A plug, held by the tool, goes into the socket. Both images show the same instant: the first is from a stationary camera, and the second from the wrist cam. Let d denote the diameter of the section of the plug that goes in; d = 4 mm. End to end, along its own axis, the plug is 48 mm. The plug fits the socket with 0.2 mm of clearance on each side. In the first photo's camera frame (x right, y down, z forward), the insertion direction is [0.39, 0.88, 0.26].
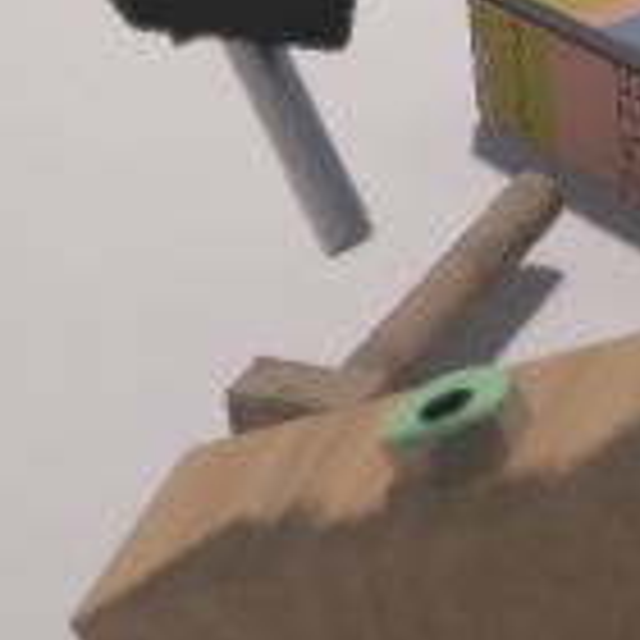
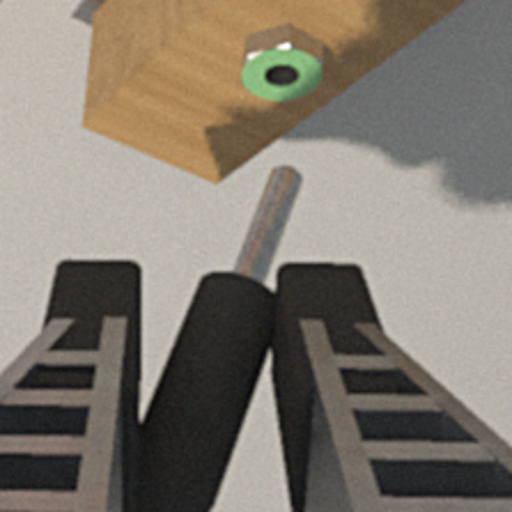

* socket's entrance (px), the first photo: x=446, y=405
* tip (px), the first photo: x=352, y=248
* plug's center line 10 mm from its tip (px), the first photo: x=289, y=119
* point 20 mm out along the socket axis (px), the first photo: x=330, y=160
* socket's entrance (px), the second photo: x=281, y=75
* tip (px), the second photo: x=288, y=172
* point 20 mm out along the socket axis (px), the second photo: x=284, y=210
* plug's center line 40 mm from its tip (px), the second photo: x=171, y=478
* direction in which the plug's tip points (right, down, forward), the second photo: [0.36, -0.78, 0.51]
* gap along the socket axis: 13.8 mm
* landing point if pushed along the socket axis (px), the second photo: x=286, y=82
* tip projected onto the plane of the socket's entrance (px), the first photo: x=432, y=417
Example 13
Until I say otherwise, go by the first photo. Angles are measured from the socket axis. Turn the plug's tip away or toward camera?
away
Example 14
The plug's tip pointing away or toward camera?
toward
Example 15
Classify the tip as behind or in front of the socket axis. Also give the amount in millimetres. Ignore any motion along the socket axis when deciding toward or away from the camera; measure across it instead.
in front, 0.9 mm
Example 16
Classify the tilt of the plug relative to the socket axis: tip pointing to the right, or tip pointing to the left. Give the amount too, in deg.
right, 1°
